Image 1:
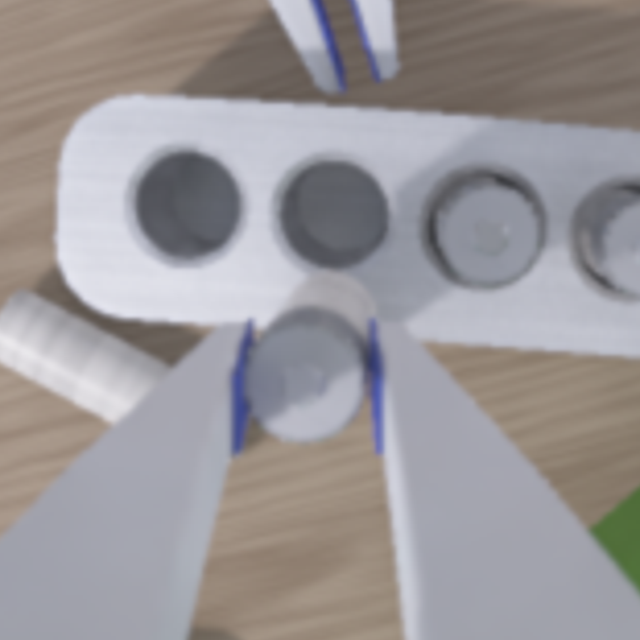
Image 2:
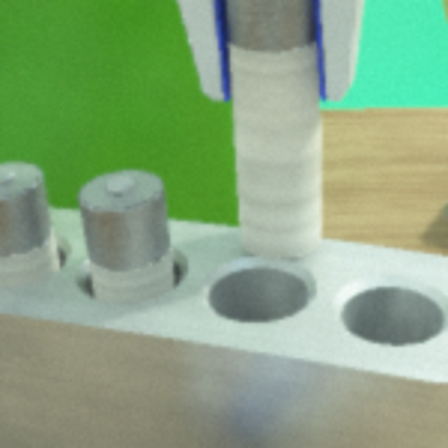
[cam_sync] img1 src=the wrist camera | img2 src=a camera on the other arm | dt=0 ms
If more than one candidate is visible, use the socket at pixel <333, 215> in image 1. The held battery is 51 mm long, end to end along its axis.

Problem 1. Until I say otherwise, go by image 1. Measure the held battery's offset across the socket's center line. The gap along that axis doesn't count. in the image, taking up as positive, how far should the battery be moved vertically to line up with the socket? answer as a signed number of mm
+15.6 mm
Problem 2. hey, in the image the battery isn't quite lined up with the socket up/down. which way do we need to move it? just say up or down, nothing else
up
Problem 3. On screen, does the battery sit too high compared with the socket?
No
